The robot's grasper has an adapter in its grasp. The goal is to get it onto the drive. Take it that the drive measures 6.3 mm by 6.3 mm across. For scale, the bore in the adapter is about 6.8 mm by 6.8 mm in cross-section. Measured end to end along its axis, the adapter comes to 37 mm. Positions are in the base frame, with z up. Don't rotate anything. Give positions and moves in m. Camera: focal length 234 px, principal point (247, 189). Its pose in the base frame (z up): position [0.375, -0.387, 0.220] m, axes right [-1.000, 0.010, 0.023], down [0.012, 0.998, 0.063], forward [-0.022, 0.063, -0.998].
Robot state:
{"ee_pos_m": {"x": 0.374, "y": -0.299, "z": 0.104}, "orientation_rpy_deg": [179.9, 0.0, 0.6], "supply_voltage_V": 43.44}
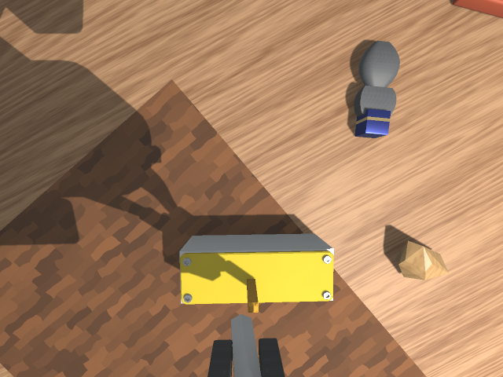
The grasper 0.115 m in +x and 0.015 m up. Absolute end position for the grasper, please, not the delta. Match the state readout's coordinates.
{"x": 0.489, "y": -0.299, "z": 0.119}
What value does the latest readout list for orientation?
[179.9, 0.0, 0.6]
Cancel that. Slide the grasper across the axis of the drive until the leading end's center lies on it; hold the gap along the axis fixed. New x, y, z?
{"x": 0.367, "y": -0.305, "z": 0.104}
